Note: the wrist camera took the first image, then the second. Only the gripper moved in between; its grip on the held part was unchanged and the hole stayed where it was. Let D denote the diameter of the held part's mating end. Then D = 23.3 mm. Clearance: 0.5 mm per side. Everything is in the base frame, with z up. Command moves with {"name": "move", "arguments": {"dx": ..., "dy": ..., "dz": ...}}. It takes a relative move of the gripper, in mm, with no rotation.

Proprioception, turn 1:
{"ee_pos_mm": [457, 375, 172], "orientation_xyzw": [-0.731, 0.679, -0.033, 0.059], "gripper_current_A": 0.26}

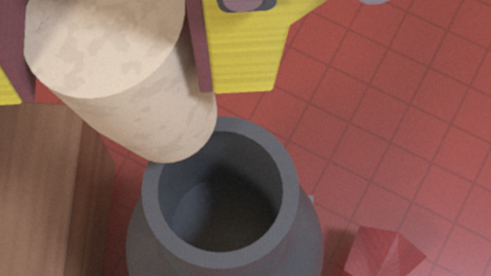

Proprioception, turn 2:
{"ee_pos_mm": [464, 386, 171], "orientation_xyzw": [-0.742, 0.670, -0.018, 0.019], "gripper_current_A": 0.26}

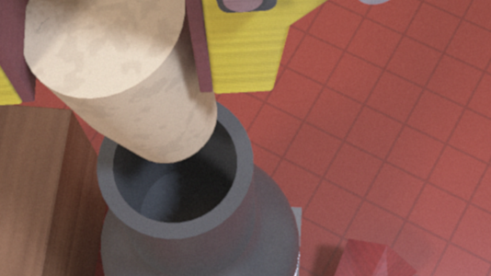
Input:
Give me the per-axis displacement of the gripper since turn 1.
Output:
[7, 11, -1]
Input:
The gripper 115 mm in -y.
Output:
{"name": "move", "arguments": {"dx": 0, "dy": -115, "dz": 0}}
